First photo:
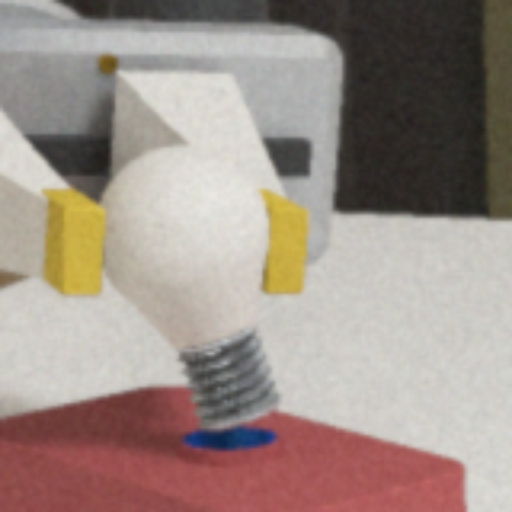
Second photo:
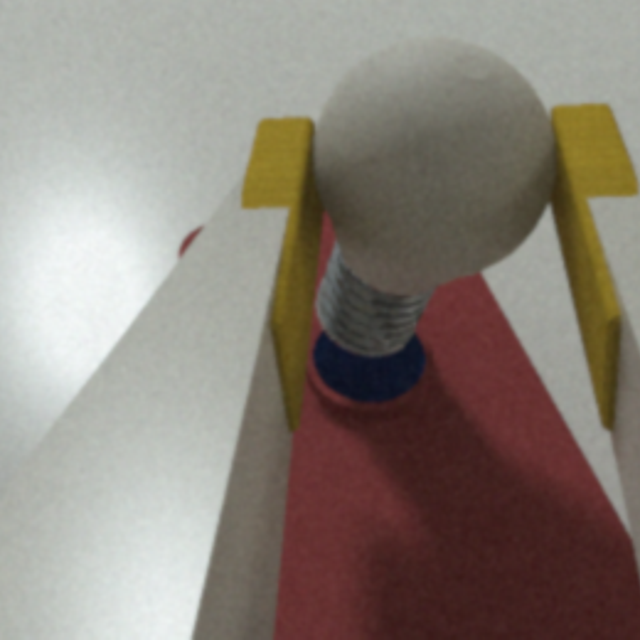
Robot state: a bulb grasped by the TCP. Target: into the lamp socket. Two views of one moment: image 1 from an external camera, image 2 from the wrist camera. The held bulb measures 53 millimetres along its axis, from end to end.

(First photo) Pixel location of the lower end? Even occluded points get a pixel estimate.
(240, 415)
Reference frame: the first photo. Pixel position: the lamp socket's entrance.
(230, 438)
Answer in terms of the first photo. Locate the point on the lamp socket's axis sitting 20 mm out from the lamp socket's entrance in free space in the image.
(226, 336)
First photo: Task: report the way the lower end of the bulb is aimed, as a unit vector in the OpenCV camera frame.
[0.31, 0.94, 0.12]
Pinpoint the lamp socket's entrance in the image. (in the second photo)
(369, 354)
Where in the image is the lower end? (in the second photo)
(364, 313)
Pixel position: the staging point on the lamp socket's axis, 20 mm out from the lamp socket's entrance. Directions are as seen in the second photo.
(371, 264)
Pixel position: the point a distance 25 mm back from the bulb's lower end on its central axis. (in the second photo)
(407, 213)
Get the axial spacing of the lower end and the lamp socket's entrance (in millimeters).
5
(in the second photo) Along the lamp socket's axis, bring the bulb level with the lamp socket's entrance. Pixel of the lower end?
(363, 335)
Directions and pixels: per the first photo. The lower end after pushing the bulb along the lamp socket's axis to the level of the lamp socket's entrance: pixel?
(241, 442)
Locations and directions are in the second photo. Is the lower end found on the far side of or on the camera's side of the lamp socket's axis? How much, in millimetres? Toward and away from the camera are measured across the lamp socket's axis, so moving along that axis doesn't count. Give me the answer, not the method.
4 mm to the far side
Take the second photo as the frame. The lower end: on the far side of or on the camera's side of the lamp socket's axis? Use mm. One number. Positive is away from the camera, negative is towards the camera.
4
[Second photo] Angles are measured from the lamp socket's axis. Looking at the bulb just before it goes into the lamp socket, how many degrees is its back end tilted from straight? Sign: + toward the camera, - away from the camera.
+6°
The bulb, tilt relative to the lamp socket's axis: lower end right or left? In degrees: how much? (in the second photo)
14 degrees left
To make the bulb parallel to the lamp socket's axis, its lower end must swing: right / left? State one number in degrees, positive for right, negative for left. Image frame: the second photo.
14
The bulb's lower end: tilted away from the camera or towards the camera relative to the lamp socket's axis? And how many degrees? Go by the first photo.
1 degree towards
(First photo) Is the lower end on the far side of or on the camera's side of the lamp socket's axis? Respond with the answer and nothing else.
Camera's side
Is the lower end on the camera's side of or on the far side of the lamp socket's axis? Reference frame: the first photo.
Camera's side
